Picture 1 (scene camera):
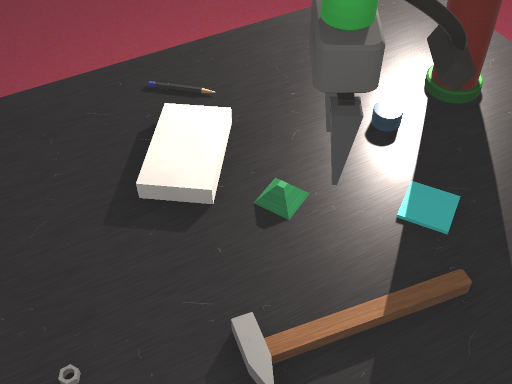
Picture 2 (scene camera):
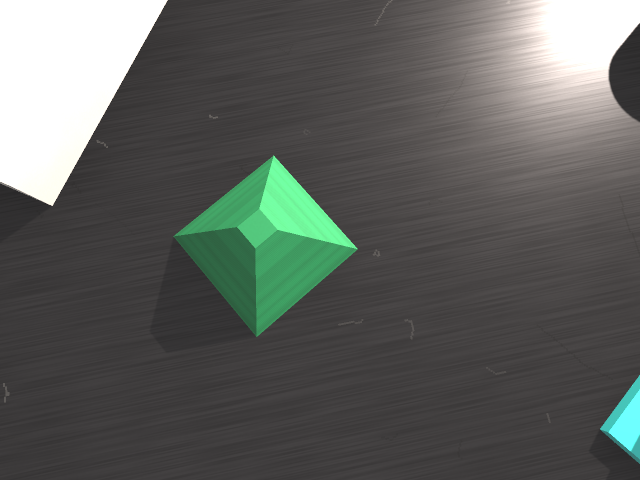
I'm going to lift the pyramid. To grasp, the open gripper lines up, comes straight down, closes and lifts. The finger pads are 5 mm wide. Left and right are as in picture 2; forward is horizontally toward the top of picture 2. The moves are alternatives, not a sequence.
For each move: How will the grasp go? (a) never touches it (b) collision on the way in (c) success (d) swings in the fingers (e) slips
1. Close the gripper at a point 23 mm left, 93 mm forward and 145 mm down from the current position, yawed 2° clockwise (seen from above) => e
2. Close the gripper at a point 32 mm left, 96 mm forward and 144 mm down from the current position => e
